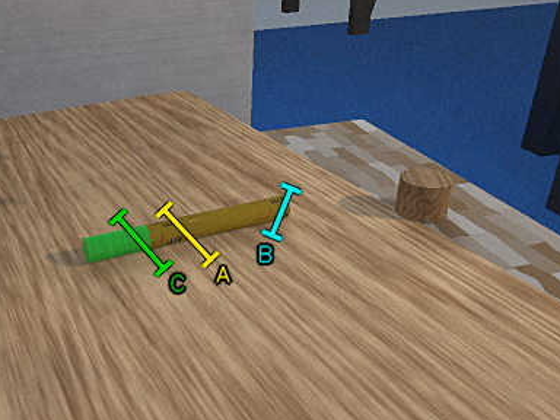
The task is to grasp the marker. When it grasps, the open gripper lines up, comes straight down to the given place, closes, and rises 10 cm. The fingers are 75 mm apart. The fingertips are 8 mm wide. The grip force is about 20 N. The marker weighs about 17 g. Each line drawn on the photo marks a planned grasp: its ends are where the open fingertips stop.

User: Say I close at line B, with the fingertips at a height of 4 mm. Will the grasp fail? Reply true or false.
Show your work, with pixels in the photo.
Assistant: Open fingertips: [271, 235] and [291, 188]
Way in: clear.
The fingers overlap it by 12 mm from their tips.
They only catch its edge, so the first finger pushes it aside.
Answer: true
